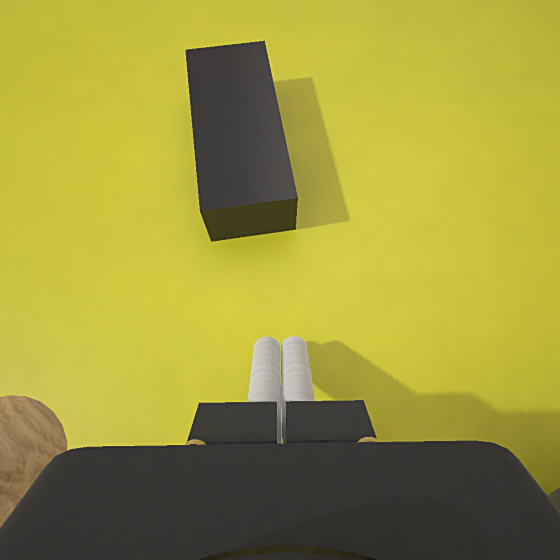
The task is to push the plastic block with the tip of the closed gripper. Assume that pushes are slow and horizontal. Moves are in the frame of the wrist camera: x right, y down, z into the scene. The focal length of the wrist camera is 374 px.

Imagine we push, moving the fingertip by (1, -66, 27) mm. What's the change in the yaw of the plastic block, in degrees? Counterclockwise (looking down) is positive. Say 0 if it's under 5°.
7
